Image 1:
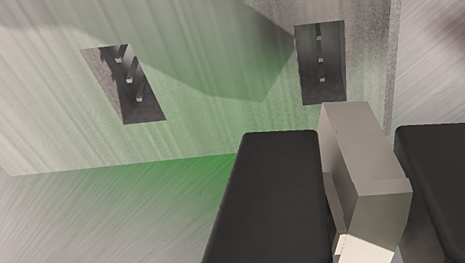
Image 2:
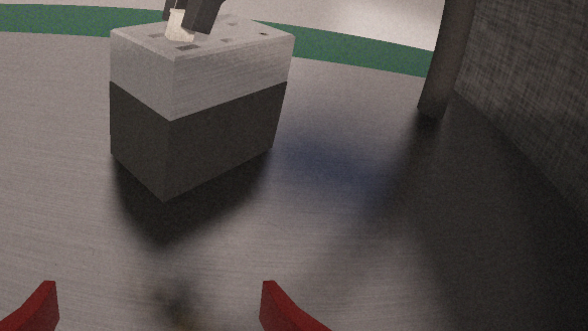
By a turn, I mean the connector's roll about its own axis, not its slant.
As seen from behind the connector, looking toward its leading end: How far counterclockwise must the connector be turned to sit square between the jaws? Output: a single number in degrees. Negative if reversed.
9
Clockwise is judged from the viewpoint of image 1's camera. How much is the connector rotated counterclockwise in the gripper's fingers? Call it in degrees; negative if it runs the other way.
-9
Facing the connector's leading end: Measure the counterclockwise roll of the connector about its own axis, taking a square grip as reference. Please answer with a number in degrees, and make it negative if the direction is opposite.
9
